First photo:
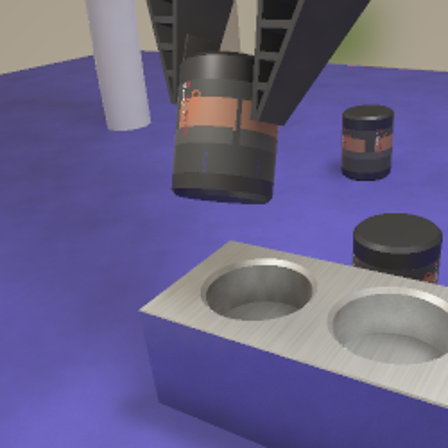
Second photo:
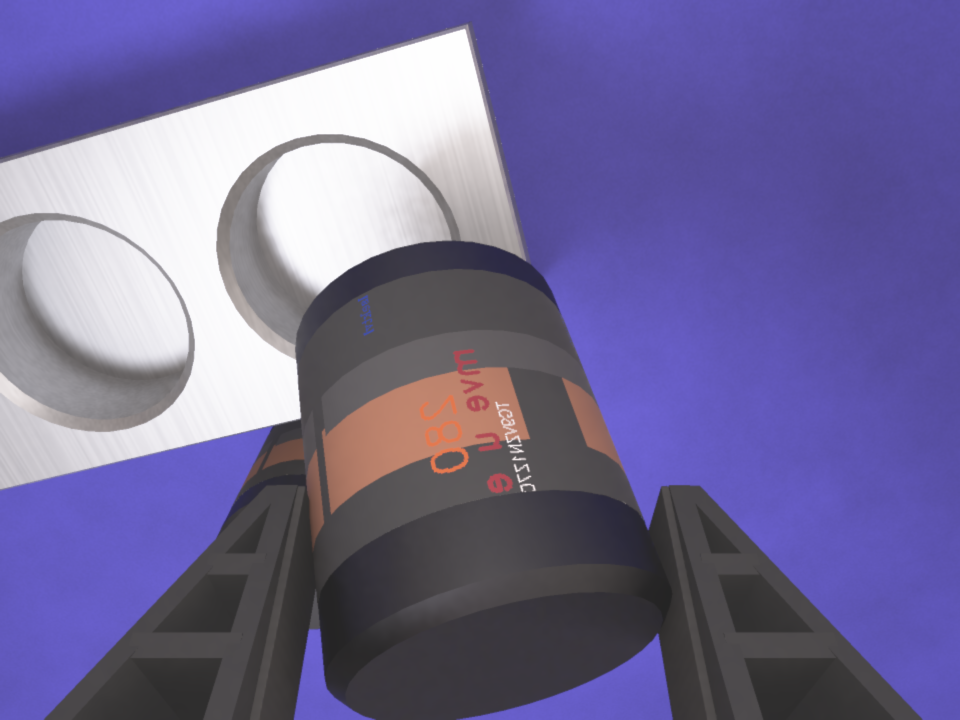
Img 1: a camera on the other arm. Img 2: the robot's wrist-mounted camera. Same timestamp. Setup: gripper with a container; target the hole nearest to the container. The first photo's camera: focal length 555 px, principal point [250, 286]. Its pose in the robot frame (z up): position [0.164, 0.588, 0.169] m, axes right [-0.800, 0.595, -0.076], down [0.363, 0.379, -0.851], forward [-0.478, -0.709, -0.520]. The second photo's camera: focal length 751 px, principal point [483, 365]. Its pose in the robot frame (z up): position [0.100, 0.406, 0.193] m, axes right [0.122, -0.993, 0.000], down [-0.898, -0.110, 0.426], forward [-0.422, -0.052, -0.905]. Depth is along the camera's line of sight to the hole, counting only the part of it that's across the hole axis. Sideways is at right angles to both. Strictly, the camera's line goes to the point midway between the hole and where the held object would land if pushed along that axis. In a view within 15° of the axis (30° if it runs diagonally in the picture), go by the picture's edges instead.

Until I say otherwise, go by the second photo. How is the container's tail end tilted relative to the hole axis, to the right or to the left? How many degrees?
21° right
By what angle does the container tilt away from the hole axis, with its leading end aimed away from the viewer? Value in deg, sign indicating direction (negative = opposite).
-19
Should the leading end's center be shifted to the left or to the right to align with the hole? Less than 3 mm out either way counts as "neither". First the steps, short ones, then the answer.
Leading end at [427, 333], hole at [340, 261]
Gap along the axis ≈ 33.5 mm
Pushed straight in, it lands at [439, 267]
Its miss has a component of 94.9 px to the right
Scale that way ≈ 5.15 px/mm
Offset = 94.9 / 5.15 = 18.4 mm
Final answer: left
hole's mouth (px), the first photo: [258, 287]
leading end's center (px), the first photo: [221, 199]
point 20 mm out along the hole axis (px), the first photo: [255, 243]
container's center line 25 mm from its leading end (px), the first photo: [226, 136]
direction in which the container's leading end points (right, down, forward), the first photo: [-0.08, 0.99, 0.08]
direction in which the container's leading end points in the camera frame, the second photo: [-0.22, -0.75, 0.62]
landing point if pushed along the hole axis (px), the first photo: [229, 271]
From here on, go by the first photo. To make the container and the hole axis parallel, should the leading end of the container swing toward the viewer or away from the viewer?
away
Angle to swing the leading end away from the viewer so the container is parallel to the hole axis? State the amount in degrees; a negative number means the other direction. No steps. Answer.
26
